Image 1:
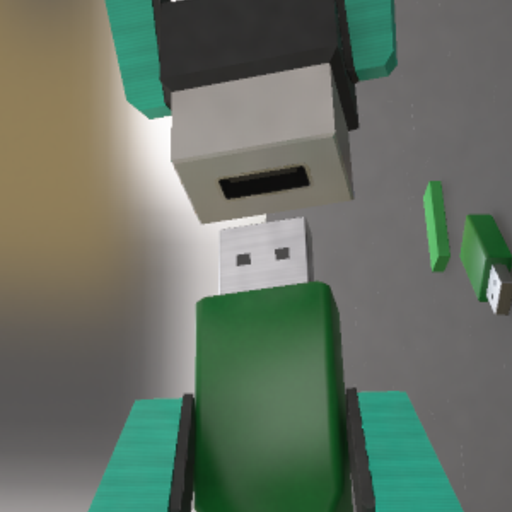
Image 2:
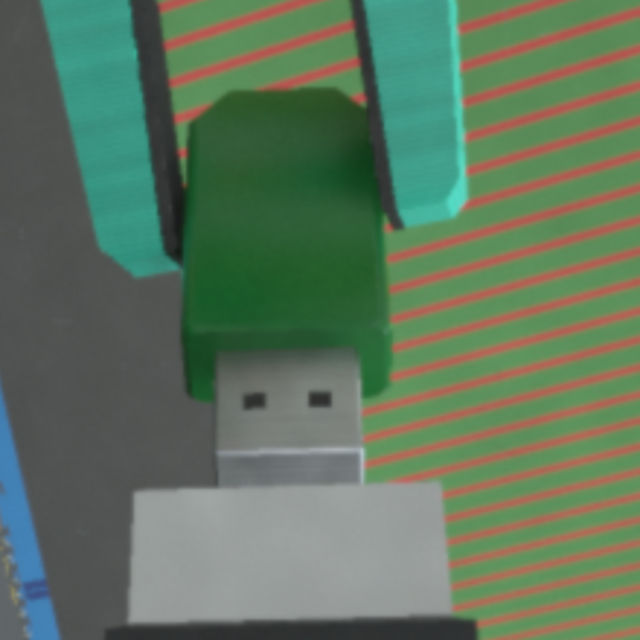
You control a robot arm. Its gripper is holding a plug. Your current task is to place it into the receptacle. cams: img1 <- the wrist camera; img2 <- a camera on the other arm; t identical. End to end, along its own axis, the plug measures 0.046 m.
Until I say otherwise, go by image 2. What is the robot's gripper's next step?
It's lined up and straight, so slide it straight in.
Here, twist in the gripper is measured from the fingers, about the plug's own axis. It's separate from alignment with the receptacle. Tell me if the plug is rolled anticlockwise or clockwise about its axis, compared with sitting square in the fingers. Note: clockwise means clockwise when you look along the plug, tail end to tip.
anticlockwise
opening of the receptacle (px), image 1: (264, 182)
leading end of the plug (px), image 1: (265, 231)
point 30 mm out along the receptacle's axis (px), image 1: (270, 370)
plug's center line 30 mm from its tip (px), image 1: (271, 430)
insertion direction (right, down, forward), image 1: [0.01, -0.82, 0.58]
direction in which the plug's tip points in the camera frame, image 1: [0.01, -0.82, 0.58]
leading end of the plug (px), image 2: (289, 470)
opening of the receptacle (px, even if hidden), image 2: (289, 548)
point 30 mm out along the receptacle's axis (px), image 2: (284, 287)
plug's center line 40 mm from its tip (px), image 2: (283, 155)
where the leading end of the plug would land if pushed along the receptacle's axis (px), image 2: (290, 549)
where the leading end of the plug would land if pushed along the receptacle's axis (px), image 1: (263, 183)
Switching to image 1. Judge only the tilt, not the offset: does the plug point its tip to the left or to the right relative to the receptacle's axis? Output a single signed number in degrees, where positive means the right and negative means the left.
0.2
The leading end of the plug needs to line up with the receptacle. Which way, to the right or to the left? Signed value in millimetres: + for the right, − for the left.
0.0
